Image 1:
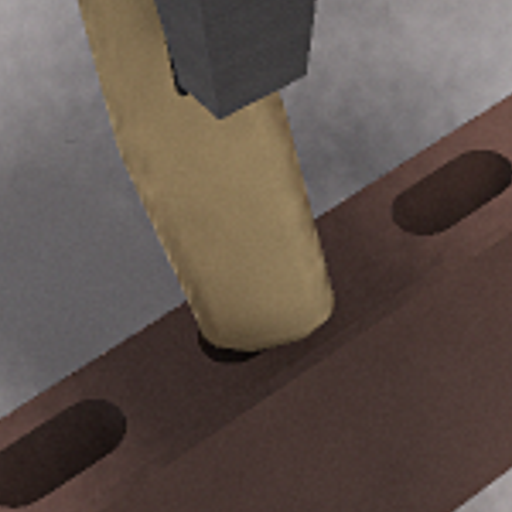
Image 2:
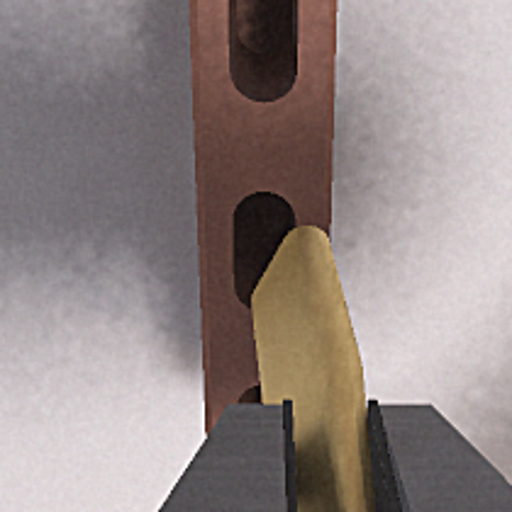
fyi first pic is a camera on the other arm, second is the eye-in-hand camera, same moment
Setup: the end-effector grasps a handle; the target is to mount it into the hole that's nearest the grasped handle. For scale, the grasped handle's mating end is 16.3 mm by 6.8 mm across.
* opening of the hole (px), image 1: (265, 314)
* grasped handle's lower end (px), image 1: (274, 331)
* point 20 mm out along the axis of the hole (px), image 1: (235, 192)
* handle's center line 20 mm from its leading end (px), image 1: (237, 228)
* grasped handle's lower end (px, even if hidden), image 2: (287, 261)
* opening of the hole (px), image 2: (264, 253)
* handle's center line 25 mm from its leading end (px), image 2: (304, 353)
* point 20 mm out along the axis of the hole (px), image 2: (263, 308)
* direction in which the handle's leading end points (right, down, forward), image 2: [-0.13, -0.59, 0.80]
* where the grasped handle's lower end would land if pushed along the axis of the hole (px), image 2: (287, 260)
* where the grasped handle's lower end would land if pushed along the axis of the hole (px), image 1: (274, 334)

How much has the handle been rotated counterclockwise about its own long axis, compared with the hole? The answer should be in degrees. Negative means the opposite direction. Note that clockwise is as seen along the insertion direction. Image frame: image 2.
-28

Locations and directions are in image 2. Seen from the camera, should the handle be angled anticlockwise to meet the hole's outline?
Yes

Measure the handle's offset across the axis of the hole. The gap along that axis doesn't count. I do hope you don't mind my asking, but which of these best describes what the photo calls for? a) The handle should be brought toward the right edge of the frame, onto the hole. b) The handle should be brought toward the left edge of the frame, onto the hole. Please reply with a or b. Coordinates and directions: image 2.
b

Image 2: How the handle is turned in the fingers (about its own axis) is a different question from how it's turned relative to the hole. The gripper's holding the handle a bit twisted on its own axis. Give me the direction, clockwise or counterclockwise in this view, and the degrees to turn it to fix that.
Counterclockwise, 28°

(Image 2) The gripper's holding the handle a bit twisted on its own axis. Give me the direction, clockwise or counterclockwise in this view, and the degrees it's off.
Clockwise, 28°

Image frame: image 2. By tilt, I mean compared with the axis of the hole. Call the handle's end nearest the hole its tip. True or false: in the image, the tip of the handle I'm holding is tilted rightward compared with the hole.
False

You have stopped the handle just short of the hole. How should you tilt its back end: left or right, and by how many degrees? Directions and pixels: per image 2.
Left, 4°

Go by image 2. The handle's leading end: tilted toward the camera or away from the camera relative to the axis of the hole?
toward

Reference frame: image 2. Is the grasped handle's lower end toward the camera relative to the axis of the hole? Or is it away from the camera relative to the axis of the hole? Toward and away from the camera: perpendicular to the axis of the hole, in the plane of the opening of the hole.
away

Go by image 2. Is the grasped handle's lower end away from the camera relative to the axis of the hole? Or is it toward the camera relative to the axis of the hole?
away
